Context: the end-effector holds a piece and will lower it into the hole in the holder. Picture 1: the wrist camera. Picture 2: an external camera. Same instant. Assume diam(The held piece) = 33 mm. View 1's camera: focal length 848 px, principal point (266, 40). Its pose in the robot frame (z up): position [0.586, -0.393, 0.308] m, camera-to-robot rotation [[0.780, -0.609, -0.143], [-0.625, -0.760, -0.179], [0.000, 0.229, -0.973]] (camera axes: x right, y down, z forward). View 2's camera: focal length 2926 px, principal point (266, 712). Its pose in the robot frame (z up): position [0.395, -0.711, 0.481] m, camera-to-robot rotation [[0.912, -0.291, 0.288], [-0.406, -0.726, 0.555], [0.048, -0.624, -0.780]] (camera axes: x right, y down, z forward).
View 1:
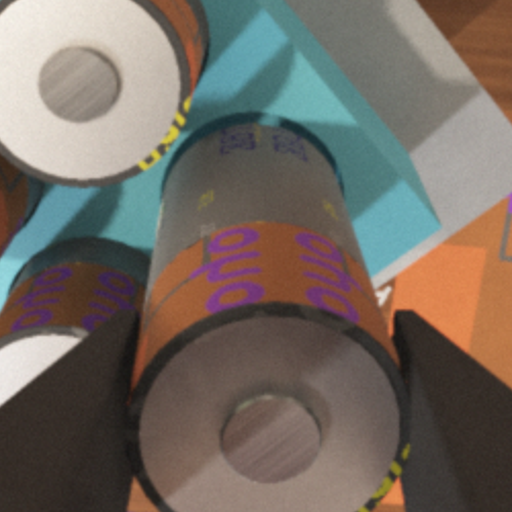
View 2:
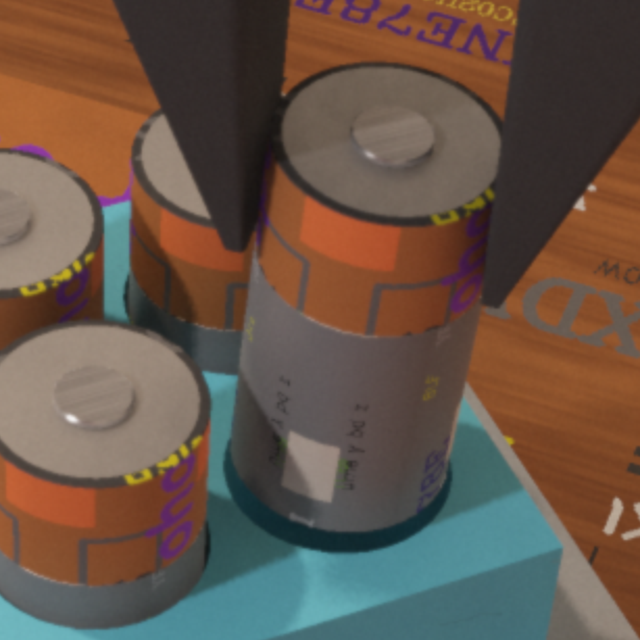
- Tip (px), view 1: (251, 208)
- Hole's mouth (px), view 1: (252, 199)
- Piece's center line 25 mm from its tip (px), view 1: (257, 276)
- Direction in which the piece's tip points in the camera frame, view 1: [-0.05, -0.23, 0.97]
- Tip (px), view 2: (338, 451)
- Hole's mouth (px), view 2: (337, 468)
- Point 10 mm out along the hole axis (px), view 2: (342, 421)
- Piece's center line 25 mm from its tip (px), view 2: (359, 332)
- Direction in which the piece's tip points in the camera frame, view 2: [-0.10, 0.61, 0.79]
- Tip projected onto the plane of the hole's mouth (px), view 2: (337, 468)
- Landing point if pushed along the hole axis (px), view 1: (252, 200)
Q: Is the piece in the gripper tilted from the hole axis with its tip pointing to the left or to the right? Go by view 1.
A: Left
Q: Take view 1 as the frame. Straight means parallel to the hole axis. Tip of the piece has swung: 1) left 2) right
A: 1
